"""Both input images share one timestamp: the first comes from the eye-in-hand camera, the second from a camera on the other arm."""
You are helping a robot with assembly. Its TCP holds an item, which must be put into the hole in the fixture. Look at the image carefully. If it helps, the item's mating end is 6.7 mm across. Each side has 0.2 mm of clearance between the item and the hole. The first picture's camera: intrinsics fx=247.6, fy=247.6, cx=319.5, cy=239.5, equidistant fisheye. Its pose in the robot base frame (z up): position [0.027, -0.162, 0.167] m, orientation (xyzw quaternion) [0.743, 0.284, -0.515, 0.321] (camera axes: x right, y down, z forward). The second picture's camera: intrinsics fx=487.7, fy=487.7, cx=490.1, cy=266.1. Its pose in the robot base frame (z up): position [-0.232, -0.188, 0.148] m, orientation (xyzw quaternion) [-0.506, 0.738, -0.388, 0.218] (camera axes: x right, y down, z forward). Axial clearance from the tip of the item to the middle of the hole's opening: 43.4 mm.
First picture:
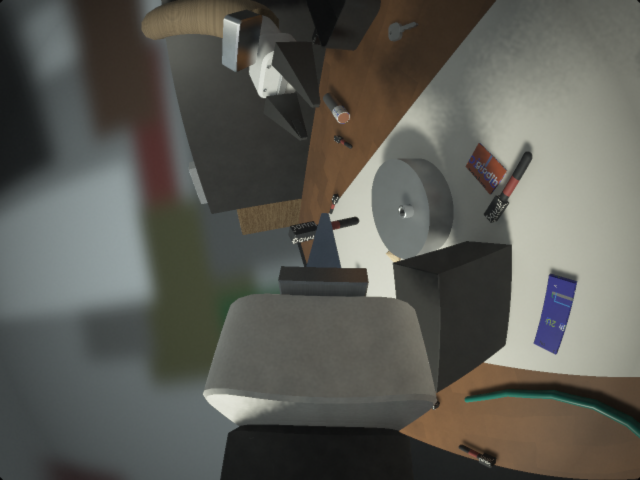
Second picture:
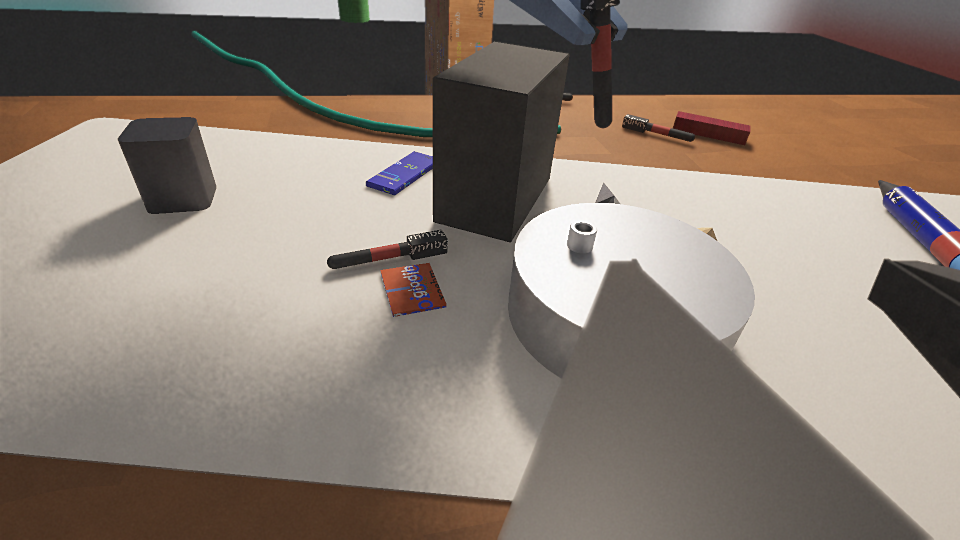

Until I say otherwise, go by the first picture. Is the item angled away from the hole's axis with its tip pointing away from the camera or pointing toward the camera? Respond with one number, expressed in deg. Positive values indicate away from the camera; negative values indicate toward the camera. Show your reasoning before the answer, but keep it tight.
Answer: If it were straight, the item would be seen about 65° from end-on
It's seen about 51° from end-on
Its rear end leans 65 - 51 = 14° toward the camera, so its tip points away from the camera
=> 14
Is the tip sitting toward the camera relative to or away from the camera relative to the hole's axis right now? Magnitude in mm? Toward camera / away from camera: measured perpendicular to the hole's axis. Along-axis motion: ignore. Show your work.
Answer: The first picture: tip at [358, 220], hole at [401, 212]
The second picture: tip at [603, 127], hole at [583, 227]
Let g be the gap along the axis, d the offset away from the first picture's camera, and s the offset downward in the first picture
s ≈ 0.5 mm
In the first picture it looks 35.1 mm out along the axis: 0.82 g + 0.57 d = 35.1
In the second picture it looks -0.8 mm across the axis (right is positive): 1.0 d + 0.04 s = -0.8
Solving: g = 43.4 mm, d = -0.8 mm
=> 0.8 mm toward
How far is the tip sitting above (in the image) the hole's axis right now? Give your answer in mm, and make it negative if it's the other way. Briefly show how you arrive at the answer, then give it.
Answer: Tip at [358, 220], hole at [401, 212]
Gap along the axis ≈ 43.4 mm
Pushed straight in, it lands at [402, 212]
Its miss has a component of 0.6 px down in the image
Scale that way ≈ 1.14 px/mm
Offset = 0.6 / 1.14 = 0.5 mm
=> -0.5
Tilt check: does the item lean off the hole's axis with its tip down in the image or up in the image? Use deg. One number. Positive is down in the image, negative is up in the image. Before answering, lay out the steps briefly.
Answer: Tip at [358, 220]
50 mm back along its center line: [303, 232]
If it were straight, that would be at [297, 230]
The difference has a component of 2.4 px down in the image
At about 1.39 px/mm, that's 2.4 / 1.39 = 1.7 mm
Its rear end leans asin(1.7 / 50) = 2° that way, so its tip points up in the image
=> -2
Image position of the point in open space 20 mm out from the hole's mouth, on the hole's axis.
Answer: [382, 215]
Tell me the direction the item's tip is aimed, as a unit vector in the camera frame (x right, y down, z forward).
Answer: [0.85, -0.21, 0.49]
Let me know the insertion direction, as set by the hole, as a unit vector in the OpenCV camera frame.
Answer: [0.95, -0.18, 0.26]
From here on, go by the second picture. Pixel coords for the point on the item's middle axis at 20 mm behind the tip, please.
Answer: [601, 71]
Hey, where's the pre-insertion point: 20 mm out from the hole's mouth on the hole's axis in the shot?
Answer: [593, 185]
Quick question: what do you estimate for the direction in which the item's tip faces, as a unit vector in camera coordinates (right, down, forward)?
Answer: [0.15, 0.85, 0.51]
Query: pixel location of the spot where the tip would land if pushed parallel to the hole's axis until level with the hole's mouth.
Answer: [582, 226]
